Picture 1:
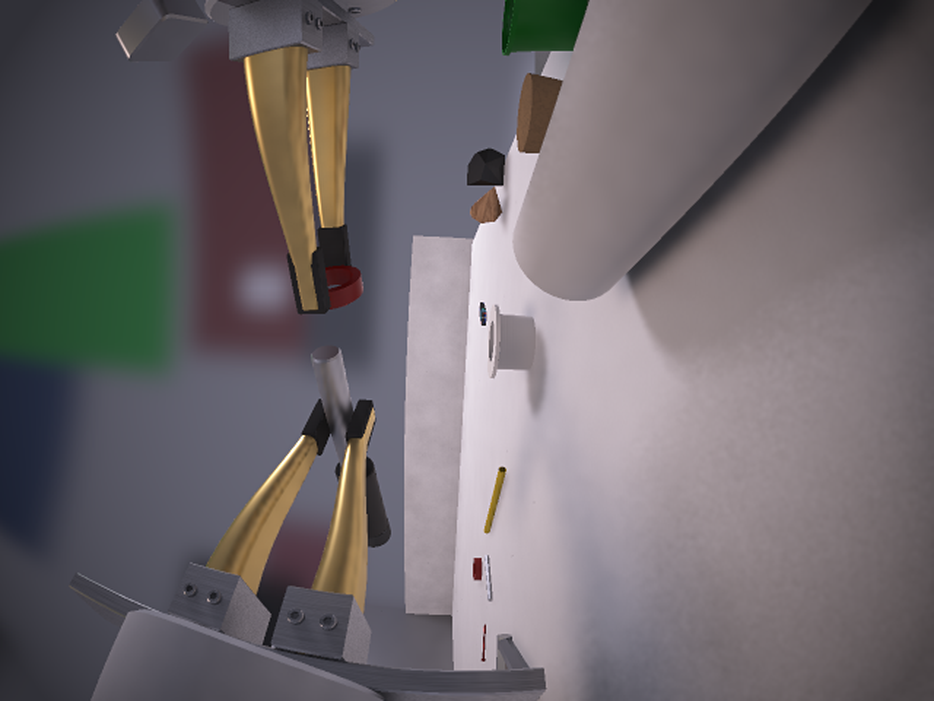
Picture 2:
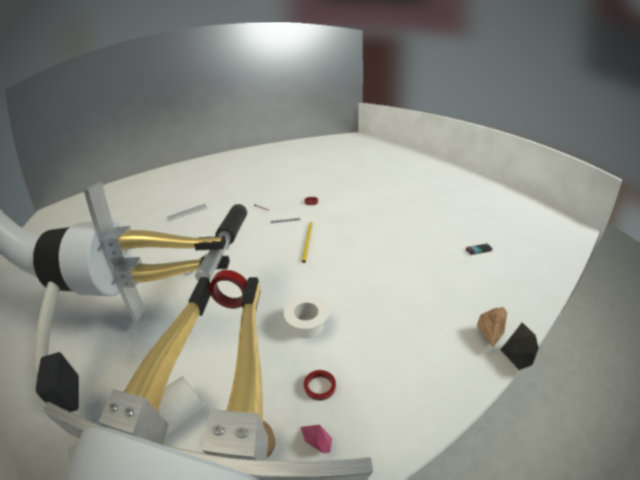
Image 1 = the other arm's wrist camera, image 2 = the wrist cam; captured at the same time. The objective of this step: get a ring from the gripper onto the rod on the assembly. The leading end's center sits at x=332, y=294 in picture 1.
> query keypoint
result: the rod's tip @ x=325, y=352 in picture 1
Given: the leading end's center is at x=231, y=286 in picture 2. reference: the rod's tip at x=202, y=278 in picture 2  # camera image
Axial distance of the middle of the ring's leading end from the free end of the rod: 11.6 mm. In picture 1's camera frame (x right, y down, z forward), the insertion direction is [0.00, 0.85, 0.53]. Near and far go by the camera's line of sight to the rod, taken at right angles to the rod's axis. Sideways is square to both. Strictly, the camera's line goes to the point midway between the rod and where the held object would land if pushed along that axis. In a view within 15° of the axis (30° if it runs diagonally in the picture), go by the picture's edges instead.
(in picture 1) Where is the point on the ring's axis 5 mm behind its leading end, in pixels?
x=330, y=283

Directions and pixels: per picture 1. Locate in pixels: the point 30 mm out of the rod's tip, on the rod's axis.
x=310, y=273

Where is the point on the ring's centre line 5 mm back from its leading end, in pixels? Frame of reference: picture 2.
x=228, y=291

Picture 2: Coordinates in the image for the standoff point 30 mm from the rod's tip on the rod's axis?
x=187, y=307

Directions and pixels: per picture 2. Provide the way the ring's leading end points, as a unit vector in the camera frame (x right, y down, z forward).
[0.02, -0.45, 0.89]

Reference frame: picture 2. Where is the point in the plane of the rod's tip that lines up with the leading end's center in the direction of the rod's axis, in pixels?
x=235, y=275

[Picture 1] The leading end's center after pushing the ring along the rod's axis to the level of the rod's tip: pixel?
x=337, y=320

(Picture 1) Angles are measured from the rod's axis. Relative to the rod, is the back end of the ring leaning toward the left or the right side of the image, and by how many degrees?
Toward the left side, 3 degrees

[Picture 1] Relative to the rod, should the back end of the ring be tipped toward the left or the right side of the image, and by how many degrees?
Toward the right side, 3 degrees

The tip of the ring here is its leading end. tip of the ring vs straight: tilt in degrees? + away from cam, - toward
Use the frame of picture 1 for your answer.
+3°

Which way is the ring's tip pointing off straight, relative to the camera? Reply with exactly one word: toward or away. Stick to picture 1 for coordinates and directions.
away

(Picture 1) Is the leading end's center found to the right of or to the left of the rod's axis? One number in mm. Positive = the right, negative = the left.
7

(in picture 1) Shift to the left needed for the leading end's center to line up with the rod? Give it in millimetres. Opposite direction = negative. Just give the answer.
7

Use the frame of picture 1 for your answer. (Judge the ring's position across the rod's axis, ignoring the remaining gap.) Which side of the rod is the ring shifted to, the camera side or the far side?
The far side, 23 mm.

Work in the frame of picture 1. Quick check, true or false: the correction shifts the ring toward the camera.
True
